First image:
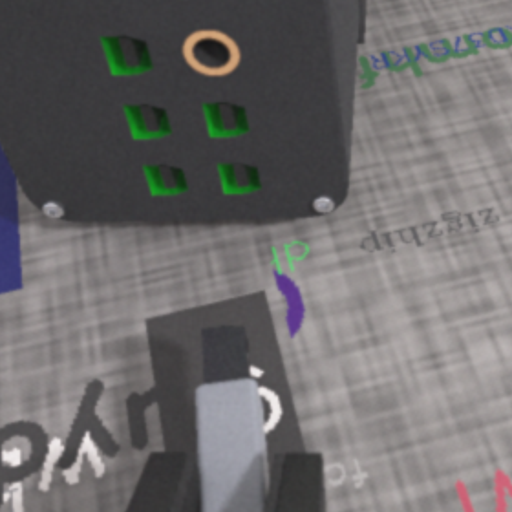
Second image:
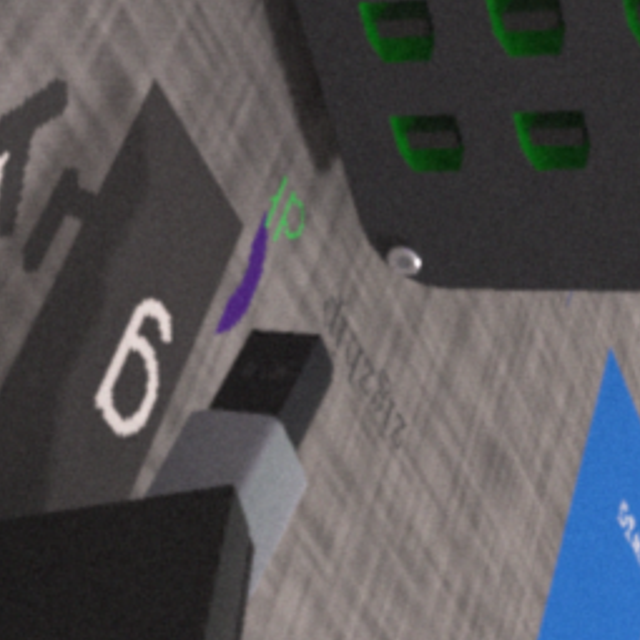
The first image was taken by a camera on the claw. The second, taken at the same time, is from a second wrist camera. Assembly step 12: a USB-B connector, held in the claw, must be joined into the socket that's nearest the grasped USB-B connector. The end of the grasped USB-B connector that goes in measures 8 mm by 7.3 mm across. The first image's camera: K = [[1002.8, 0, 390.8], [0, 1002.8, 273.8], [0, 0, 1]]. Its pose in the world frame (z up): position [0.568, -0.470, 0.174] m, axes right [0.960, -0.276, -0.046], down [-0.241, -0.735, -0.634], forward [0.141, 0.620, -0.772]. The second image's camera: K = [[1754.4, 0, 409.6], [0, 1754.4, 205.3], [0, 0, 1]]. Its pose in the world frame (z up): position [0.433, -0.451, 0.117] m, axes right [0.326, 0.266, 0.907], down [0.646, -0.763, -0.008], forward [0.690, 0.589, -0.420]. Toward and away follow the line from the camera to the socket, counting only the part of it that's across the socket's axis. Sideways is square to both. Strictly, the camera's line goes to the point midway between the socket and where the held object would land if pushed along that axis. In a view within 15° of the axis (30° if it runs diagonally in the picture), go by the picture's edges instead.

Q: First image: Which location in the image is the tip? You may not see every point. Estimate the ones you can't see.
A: (225, 337)

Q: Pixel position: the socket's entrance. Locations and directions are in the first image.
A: (240, 178)

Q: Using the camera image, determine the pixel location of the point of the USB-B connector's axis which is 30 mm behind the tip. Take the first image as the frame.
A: (235, 493)

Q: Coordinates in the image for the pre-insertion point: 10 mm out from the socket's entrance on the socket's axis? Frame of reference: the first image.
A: (234, 215)

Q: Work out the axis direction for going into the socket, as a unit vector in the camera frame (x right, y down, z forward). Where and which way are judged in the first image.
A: [0.02, -0.77, 0.63]

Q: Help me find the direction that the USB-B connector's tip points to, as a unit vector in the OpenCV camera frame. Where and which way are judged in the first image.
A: [-0.15, -0.78, 0.60]

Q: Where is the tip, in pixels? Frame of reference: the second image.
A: (298, 354)

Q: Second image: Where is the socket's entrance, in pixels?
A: (429, 144)

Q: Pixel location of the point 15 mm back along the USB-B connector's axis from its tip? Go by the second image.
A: (238, 468)

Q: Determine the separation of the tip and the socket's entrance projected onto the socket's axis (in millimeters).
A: 38.8 mm

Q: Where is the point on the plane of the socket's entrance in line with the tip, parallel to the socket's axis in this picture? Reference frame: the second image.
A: (428, 156)

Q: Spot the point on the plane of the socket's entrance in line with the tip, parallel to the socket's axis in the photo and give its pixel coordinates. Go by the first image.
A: (249, 180)

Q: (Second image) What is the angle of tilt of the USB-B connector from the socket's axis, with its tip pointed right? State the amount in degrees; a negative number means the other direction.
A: -5

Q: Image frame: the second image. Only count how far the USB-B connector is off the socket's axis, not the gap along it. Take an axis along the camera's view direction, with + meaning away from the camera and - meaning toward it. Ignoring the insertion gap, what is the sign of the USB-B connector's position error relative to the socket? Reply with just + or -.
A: +

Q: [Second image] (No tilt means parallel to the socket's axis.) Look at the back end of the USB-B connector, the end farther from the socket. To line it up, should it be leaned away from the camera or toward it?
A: Toward it

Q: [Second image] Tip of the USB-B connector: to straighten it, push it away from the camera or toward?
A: Away
